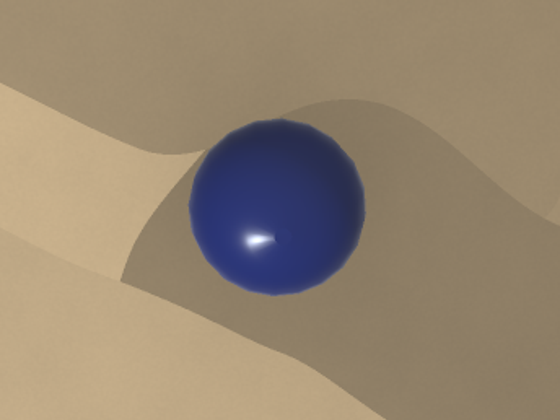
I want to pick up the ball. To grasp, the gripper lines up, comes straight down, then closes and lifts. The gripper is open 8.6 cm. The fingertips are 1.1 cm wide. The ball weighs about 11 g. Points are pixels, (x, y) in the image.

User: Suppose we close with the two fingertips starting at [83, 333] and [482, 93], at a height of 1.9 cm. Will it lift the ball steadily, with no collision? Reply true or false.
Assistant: true
